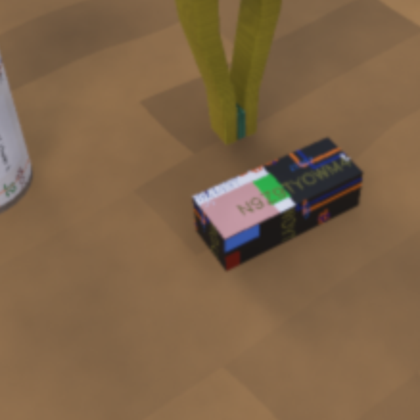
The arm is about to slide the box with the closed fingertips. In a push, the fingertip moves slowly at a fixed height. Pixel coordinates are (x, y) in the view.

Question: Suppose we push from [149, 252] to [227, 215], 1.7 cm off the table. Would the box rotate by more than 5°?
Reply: No

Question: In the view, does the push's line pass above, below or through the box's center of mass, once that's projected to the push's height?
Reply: Through it

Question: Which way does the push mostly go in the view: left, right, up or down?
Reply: right
